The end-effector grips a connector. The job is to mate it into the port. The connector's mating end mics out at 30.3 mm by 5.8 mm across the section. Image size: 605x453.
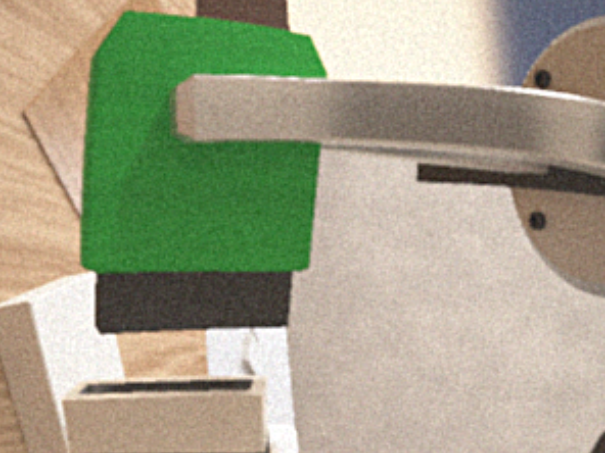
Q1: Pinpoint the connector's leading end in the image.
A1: [193, 326]
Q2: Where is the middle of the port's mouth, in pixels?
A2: [164, 386]
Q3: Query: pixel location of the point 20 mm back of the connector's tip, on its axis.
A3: [200, 197]
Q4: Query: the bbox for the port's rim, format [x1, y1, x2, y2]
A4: [75, 378, 254, 395]
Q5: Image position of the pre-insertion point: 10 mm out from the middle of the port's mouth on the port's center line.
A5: [159, 330]
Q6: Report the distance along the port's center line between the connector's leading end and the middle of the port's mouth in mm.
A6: 12.1 mm
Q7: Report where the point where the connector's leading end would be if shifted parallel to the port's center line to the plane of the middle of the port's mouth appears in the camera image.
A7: [198, 400]
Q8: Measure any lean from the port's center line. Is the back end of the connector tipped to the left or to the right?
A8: right
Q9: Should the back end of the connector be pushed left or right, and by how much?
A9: Left, 6°
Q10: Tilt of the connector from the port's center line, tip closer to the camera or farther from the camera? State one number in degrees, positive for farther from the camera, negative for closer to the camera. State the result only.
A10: 0
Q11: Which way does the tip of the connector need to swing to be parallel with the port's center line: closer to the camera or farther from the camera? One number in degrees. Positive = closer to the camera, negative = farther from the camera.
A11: 0
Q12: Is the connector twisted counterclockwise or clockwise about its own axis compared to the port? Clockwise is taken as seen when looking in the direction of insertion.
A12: counterclockwise
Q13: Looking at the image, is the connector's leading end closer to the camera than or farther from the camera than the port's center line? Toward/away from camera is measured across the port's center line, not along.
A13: closer
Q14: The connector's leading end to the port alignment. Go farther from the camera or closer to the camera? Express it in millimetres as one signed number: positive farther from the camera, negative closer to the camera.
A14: 9.1
